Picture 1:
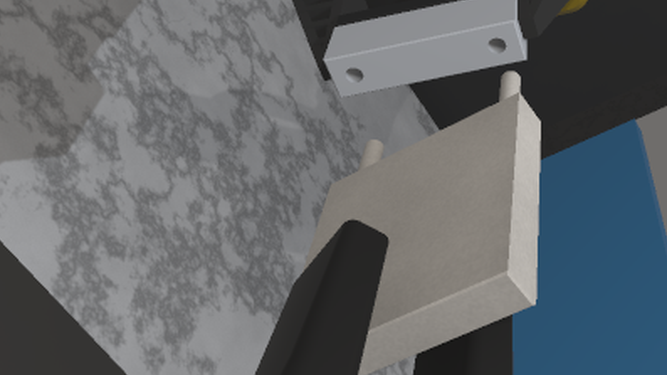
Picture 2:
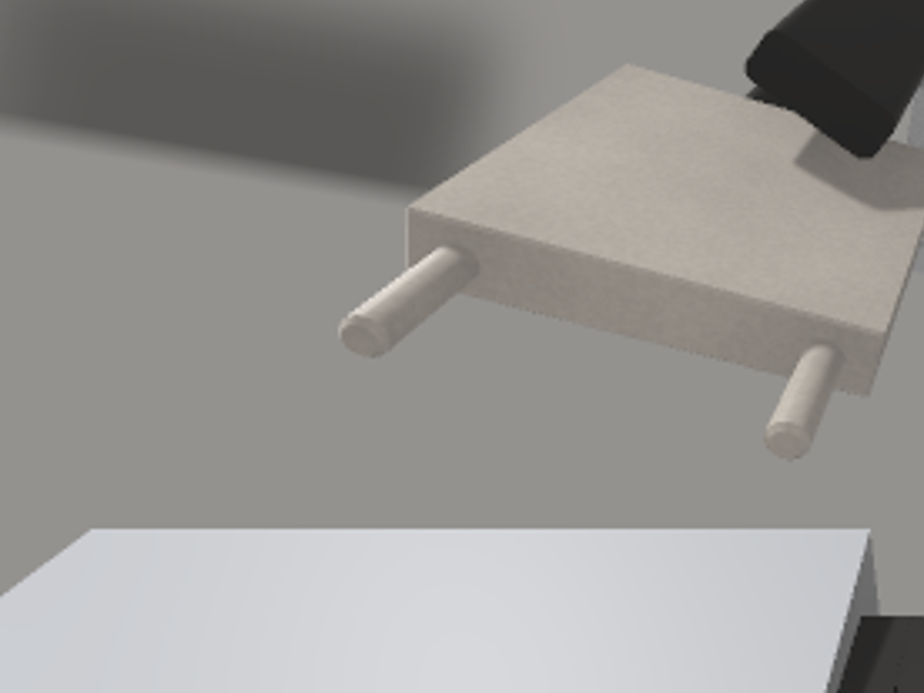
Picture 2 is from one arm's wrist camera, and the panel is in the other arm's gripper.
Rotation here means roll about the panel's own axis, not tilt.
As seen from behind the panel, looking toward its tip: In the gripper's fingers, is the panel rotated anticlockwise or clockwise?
Clockwise
